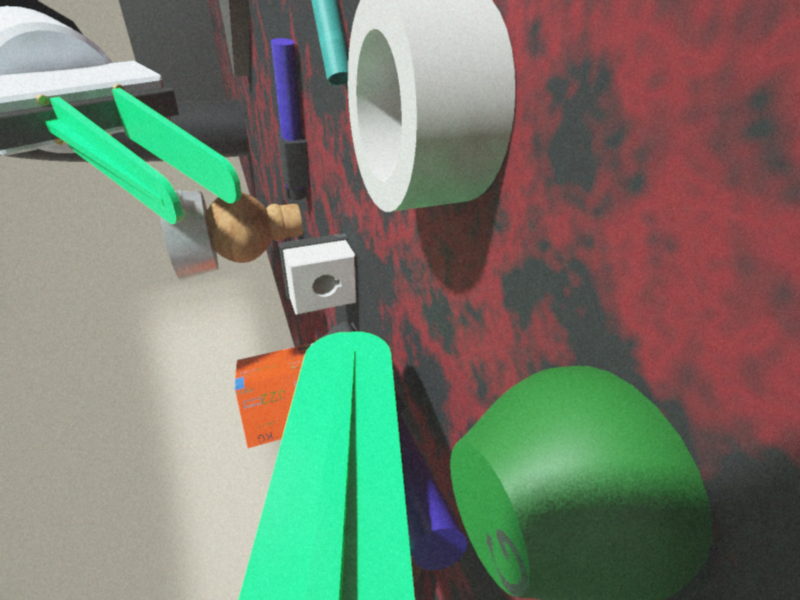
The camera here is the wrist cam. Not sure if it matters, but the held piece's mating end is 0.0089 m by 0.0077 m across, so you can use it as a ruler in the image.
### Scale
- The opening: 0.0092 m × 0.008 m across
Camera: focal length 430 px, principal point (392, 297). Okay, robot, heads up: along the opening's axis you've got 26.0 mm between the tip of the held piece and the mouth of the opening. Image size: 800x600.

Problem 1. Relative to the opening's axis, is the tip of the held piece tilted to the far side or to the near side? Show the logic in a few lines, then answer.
If it were straight, the held piece would be seen about 40° from end-on
It's seen about 35° from end-on
Its rear end leans 40 - 35 = 5° to the near side, so its tip points to the far side
Answer: far side
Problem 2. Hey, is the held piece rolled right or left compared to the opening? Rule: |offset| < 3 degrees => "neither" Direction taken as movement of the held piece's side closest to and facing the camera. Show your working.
Across its tip, its midline runs from (328, 343) to (352, 325)
Matched to the opening, that would run from (325, 337) to (355, 331)
So it's rolled about 29° left
Answer: left
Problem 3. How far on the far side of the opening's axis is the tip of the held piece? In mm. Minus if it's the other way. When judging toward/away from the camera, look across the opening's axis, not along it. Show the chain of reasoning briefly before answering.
Tip at (340, 334), opening at (325, 285)
Gap along the axis ≈ 26.0 mm
Pushed straight in, it lands at (320, 288)
Its miss has a component of 1.2 px to the far side
Scale that way ≈ 2.47 px/mm
Offset = 1.2 / 2.47 = 0.5 mm
Answer: 0.5
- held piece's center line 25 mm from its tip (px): (365, 387)
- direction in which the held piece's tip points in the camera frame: [-0.34, -0.45, 0.82]
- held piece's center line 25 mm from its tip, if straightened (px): (367, 394)
